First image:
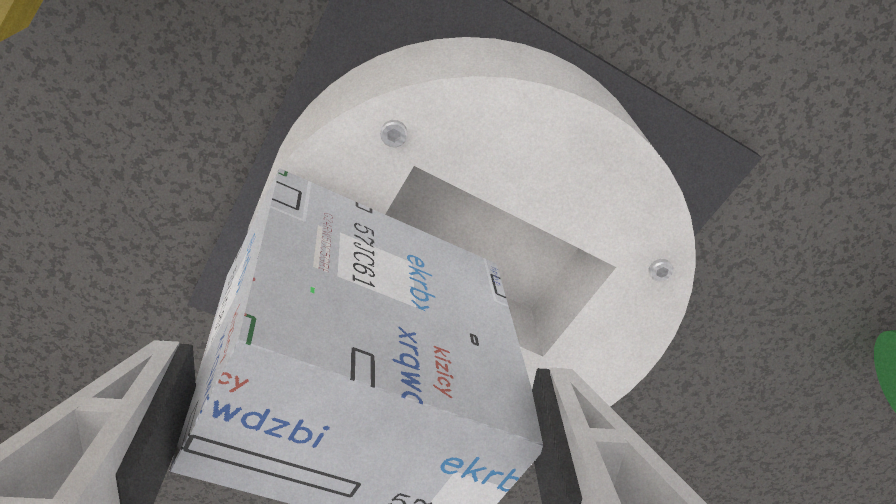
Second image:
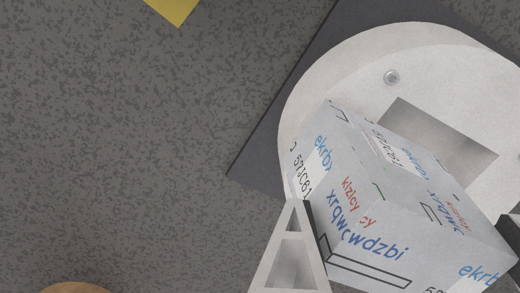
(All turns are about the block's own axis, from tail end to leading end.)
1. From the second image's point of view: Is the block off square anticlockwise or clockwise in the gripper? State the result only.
Clockwise
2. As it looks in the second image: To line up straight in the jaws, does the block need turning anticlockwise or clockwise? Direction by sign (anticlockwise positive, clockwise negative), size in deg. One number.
23
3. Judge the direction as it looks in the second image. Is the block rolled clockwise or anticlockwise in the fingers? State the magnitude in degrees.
Clockwise, 23°
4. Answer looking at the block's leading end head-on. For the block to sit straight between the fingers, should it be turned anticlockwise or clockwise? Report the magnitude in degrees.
Clockwise, 23°
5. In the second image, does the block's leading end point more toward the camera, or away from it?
Away
